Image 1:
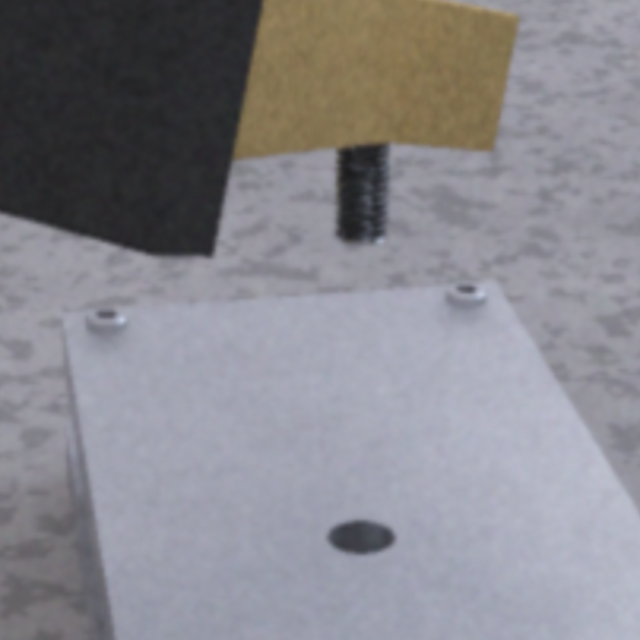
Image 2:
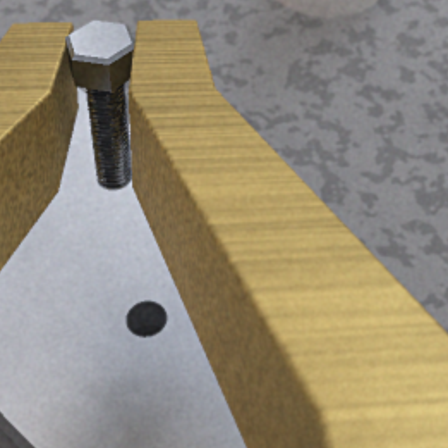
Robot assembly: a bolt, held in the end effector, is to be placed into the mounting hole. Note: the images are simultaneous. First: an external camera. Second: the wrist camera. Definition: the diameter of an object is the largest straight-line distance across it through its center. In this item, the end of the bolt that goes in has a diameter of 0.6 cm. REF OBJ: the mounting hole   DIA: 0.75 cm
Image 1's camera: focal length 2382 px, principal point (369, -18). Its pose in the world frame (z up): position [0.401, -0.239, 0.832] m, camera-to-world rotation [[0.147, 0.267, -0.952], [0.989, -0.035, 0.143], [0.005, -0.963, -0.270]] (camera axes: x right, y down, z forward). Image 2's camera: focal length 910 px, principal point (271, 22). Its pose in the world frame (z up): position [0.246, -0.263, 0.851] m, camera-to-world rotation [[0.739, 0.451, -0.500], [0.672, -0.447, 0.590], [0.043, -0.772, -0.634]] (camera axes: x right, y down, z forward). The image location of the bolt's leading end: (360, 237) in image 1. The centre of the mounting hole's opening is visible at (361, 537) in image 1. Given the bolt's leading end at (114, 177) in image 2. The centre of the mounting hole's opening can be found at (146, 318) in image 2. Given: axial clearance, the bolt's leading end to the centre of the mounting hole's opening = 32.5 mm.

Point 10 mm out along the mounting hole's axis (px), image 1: (361, 454)
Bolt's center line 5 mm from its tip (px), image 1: (362, 193)
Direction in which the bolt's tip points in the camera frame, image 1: [-0.02, 0.97, 0.23]
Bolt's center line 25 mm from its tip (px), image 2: (102, 58)
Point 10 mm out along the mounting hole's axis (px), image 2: (144, 286)
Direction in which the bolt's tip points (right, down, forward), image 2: [-0.03, 0.80, 0.60]
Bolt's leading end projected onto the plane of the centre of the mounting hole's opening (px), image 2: (126, 294)
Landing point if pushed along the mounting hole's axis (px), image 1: (359, 508)
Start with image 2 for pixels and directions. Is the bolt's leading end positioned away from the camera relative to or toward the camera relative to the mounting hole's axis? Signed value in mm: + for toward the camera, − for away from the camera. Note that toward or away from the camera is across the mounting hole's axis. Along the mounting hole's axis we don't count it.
-6
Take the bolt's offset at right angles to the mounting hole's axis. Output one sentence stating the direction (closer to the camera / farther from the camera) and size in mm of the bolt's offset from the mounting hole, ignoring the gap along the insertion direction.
The bolt is 6 mm farther from the camera.
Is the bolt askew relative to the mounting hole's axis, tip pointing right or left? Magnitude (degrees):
0 degrees
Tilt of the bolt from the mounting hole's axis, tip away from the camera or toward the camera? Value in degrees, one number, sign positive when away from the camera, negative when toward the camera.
-3
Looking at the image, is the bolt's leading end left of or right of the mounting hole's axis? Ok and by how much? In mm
Left, 3 mm
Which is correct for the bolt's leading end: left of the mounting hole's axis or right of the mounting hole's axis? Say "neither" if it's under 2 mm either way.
Left
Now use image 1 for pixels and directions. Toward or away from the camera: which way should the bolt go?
Toward the camera
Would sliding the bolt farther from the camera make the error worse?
Yes
